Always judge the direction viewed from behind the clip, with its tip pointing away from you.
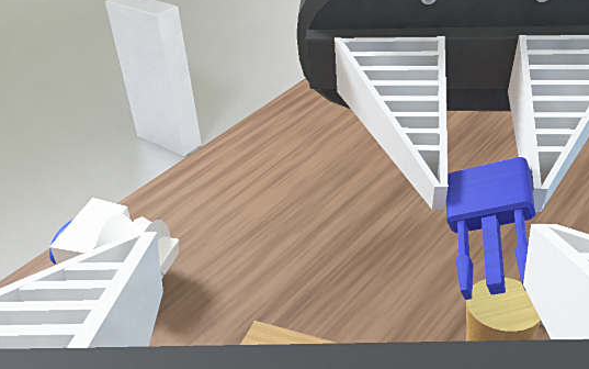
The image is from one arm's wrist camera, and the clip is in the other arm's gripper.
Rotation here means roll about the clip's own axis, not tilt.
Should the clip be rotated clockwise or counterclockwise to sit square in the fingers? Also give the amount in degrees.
counterclockwise, 21°

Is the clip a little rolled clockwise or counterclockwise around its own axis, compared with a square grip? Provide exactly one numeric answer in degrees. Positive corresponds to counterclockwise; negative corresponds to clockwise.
-21
